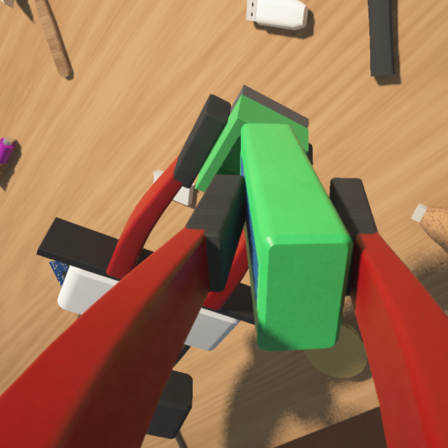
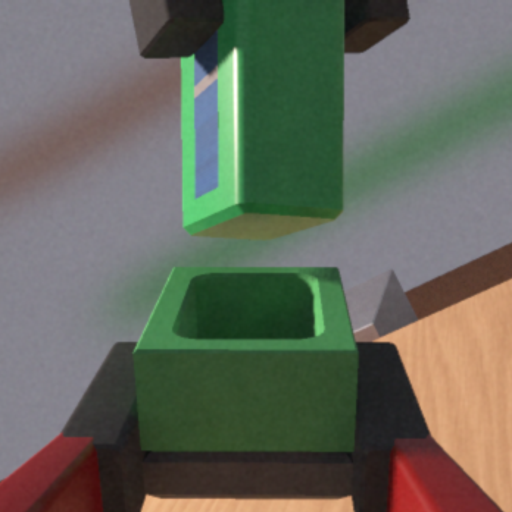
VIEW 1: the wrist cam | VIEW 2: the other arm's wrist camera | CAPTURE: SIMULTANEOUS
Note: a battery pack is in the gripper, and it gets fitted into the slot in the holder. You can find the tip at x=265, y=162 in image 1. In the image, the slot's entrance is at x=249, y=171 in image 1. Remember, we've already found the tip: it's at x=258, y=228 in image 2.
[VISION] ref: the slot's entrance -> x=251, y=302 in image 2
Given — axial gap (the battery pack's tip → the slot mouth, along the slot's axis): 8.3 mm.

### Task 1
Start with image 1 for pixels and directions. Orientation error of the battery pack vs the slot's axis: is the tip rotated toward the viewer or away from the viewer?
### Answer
away

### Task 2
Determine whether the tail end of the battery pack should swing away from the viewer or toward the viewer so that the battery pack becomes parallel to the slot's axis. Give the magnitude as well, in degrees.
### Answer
20 degrees away

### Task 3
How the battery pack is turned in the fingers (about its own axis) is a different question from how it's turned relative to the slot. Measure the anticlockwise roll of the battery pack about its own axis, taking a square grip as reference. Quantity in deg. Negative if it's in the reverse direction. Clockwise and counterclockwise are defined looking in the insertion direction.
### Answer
-3

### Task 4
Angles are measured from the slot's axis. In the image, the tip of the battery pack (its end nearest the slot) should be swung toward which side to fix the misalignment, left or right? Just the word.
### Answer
right

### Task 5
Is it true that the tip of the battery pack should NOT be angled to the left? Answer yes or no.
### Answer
yes

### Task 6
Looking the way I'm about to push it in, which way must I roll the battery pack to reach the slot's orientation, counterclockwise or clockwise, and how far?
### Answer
Clockwise, 25°.

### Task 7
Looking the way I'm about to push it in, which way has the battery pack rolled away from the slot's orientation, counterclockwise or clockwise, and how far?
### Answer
Counterclockwise, 25°.

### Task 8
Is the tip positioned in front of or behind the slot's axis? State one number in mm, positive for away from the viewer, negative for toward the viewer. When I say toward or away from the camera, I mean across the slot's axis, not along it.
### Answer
-12

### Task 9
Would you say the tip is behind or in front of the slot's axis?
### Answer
in front

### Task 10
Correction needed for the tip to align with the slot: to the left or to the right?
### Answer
left
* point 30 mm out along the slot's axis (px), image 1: x=240, y=227
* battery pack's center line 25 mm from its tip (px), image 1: x=273, y=190
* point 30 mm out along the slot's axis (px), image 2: x=248, y=93
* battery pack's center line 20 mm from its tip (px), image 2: x=257, y=104
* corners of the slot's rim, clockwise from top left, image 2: x=196, y=273, x=313, y=273, x=321, y=338, x=173, y=337
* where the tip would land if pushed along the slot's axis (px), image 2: x=258, y=277
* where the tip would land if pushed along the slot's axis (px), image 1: x=267, y=148

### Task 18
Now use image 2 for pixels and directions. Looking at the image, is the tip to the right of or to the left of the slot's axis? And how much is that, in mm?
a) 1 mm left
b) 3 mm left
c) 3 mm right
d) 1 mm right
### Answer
d
